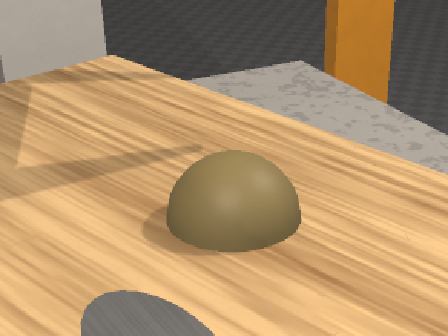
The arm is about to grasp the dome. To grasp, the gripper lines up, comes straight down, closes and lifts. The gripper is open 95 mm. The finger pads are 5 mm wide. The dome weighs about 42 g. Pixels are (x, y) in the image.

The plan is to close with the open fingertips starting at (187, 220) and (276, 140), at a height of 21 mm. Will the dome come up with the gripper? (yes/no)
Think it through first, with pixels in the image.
Way in: clear.
The fingers overlap it by 11 mm from their tips.
They meet a corner or a slope.
That's too steep for friction to hold.
Answer: no
